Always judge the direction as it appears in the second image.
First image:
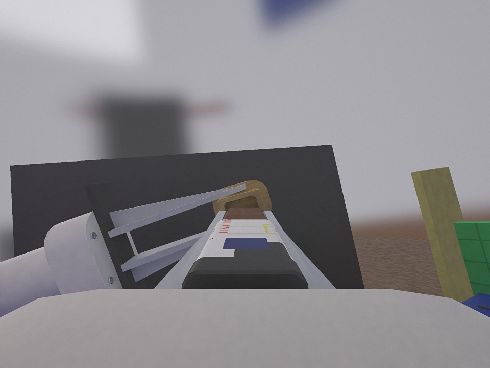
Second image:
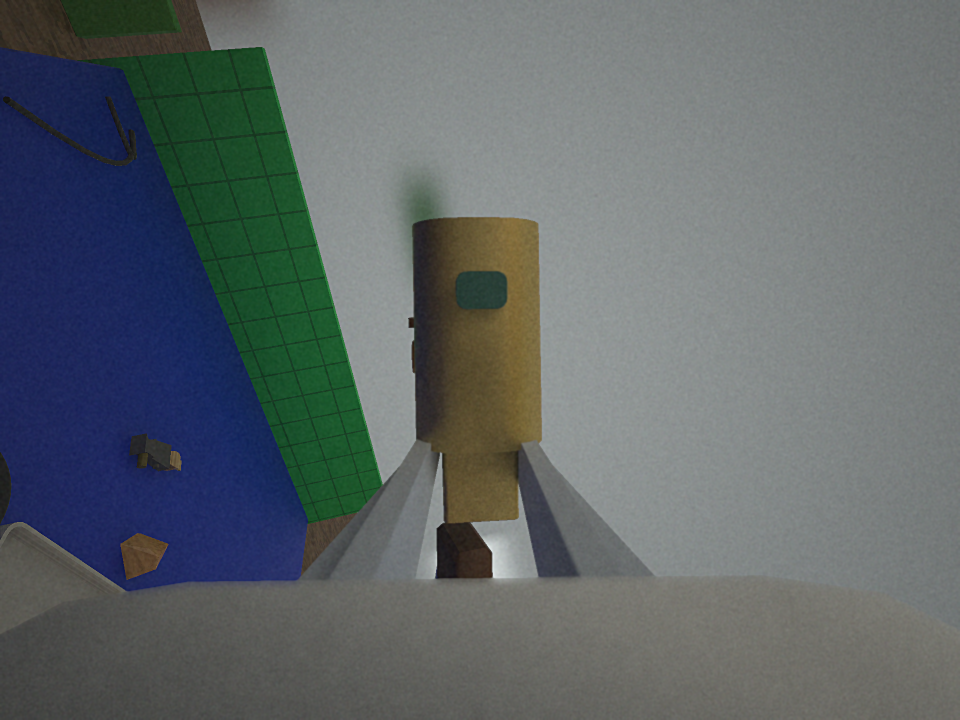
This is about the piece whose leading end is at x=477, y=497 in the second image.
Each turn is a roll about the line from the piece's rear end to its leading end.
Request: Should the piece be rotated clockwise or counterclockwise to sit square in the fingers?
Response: clockwise

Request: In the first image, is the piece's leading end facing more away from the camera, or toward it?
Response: toward
